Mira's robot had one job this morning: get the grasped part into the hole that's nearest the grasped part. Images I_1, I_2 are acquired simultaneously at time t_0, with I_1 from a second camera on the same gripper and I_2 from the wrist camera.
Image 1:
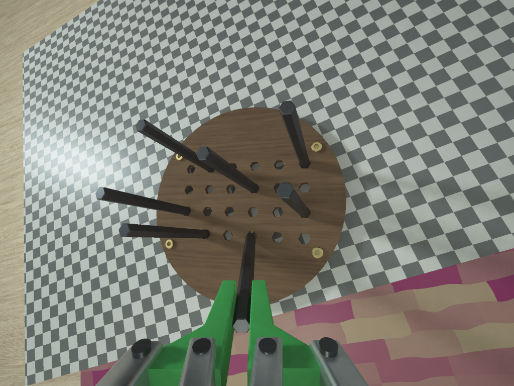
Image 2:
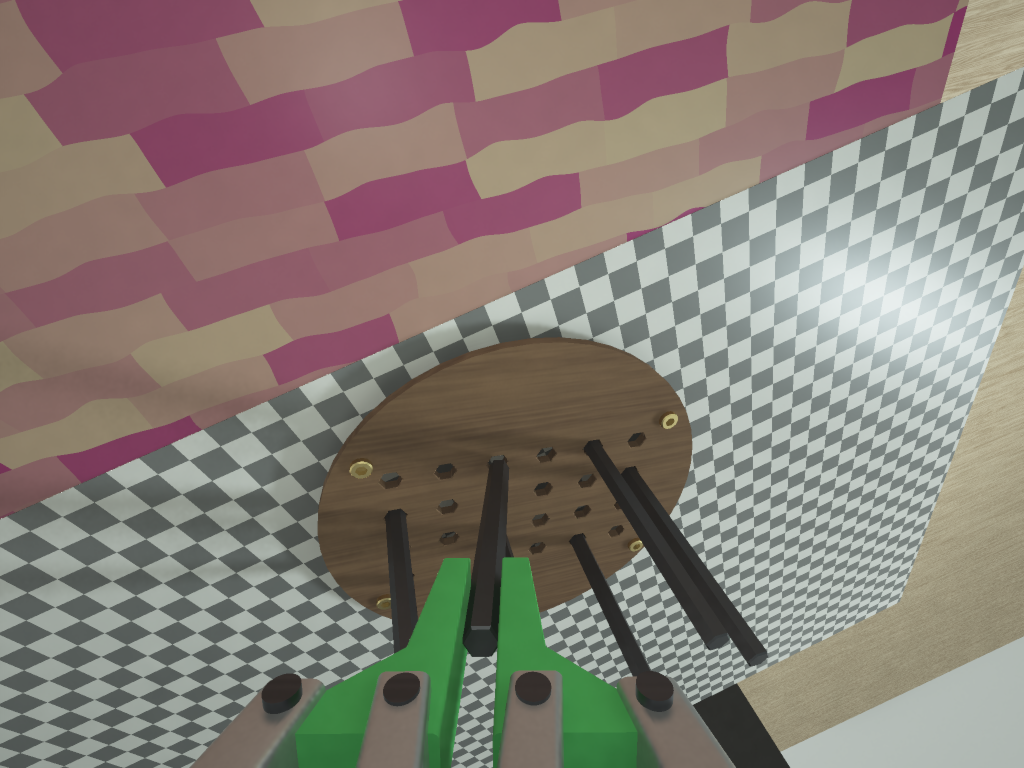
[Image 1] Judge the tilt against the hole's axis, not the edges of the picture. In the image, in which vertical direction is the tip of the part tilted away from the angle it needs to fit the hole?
Up
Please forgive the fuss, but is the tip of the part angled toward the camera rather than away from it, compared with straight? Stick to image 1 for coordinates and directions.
No
